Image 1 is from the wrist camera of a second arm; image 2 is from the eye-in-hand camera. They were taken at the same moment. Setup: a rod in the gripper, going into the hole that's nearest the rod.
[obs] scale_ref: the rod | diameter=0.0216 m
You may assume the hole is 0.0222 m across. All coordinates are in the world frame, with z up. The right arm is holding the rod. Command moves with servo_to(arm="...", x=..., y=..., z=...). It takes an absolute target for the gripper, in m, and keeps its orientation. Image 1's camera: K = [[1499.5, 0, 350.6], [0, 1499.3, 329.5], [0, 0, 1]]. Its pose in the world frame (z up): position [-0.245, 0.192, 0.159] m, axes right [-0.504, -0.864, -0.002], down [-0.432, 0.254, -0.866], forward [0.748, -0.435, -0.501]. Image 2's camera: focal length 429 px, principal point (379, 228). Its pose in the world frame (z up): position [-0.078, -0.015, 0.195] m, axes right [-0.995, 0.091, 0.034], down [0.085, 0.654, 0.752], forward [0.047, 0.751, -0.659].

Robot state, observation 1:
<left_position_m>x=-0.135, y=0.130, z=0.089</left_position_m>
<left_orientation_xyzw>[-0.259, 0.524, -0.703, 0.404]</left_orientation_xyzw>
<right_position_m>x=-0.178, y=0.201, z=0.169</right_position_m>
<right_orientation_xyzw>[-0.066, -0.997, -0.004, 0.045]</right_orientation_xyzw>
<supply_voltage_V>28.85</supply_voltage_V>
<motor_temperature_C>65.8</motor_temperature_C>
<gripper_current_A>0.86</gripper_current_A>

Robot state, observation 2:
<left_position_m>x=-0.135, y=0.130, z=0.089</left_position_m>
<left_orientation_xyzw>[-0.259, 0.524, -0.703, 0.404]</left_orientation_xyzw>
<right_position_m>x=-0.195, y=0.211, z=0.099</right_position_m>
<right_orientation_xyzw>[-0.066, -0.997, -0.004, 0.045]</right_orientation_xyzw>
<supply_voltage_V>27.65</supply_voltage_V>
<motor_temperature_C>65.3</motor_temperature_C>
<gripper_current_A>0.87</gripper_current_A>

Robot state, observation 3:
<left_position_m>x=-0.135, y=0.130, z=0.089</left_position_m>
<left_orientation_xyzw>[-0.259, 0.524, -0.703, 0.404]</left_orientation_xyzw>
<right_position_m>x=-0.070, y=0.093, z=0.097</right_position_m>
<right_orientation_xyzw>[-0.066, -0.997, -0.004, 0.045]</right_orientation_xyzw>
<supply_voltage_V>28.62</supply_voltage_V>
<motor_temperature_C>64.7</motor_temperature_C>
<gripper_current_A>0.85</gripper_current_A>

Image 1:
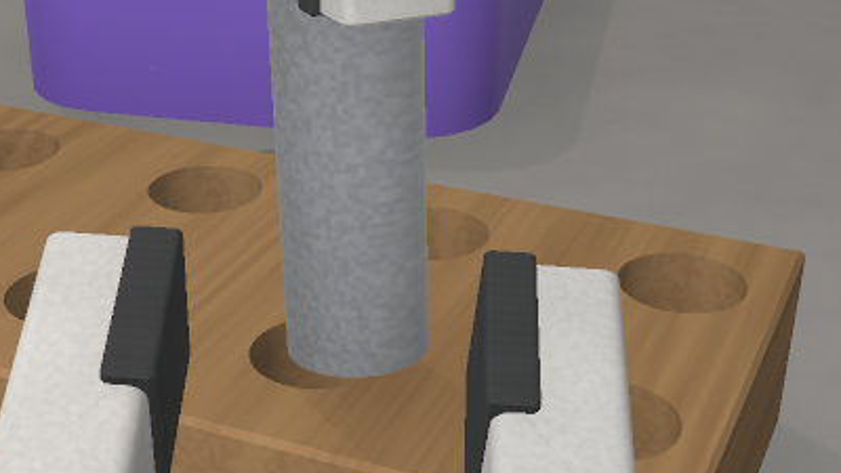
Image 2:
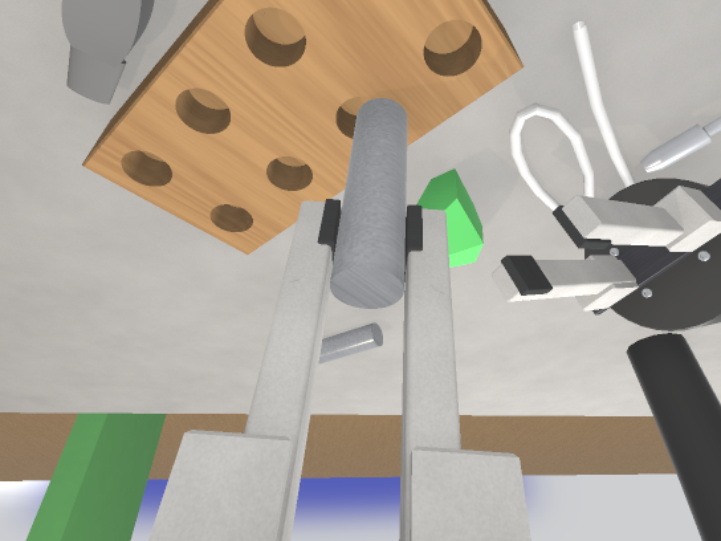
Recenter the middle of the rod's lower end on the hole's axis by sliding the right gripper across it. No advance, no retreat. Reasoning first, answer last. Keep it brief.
Now at x=-0.070, y=0.093, z=0.097
Move by x=0.009, y=0.002, z=0.000
x: -0.070 + 0.009 = -0.061
y: 0.093 + 0.002 = 0.095
z: 0.097 + 0.000 = 0.097
Answer: servo_to(arm="right", x=-0.061, y=0.095, z=0.097)
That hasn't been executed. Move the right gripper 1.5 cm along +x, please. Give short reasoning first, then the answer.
Now at x=-0.070, y=0.093, z=0.097
Move by x=0.015, y=0.000, z=0.000
x: -0.070 + 0.015 = -0.055
y: 0.093 + 0.000 = 0.093
z: 0.097 + 0.000 = 0.097
Answer: servo_to(arm="right", x=-0.055, y=0.093, z=0.097)
